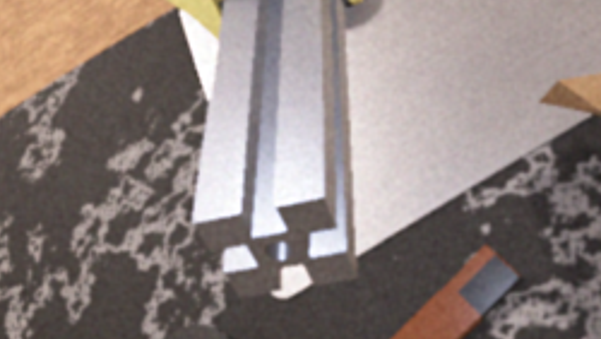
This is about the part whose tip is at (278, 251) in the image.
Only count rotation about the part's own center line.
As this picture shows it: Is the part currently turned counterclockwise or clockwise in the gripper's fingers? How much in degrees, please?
14 degrees clockwise

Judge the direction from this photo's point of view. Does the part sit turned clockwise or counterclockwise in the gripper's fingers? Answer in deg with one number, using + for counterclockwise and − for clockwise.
-14

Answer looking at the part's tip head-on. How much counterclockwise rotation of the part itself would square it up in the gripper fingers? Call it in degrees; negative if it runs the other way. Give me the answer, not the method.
+14

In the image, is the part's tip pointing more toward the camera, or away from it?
toward

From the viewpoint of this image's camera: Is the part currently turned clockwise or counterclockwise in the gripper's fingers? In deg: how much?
14 degrees clockwise
